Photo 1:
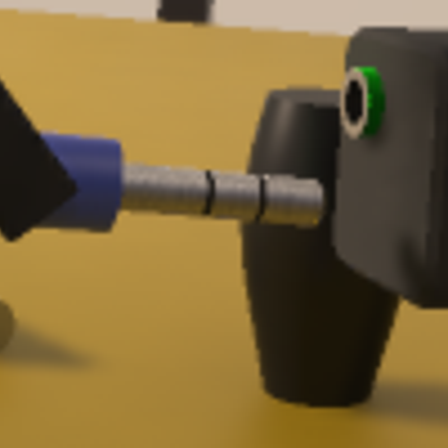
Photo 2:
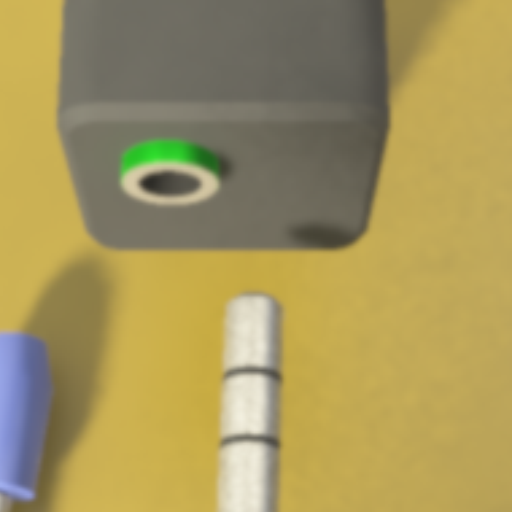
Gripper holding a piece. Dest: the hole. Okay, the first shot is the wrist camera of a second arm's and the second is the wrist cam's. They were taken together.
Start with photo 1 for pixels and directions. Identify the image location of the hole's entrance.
(354, 102)
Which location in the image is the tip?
(320, 203)
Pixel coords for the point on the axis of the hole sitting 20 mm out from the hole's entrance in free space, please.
(223, 99)
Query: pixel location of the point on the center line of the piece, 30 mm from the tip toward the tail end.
(110, 185)
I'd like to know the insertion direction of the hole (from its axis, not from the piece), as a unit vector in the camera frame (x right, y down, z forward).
[0.93, 0.05, 0.36]
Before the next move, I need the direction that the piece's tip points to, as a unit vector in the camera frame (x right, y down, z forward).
[0.94, 0.13, 0.33]
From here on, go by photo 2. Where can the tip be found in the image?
(255, 300)
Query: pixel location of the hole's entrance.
(170, 183)
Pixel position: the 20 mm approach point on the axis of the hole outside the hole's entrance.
(166, 368)
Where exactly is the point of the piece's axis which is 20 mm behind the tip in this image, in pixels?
(249, 475)
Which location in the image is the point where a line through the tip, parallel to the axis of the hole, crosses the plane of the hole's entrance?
(255, 232)
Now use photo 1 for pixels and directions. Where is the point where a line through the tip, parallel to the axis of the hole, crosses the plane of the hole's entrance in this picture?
(373, 203)
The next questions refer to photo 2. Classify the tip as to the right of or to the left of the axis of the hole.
Right
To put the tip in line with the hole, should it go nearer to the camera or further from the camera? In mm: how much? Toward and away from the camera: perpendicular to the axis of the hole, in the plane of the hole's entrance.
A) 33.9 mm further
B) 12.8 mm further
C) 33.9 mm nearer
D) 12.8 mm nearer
D
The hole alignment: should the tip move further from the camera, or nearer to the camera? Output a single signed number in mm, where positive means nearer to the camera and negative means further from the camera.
+12.8
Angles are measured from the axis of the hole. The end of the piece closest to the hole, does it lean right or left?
It leans right.
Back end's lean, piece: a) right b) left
b
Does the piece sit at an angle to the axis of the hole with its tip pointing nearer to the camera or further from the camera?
Further
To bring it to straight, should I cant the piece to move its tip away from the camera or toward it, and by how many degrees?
Tip toward the camera, 4.4°
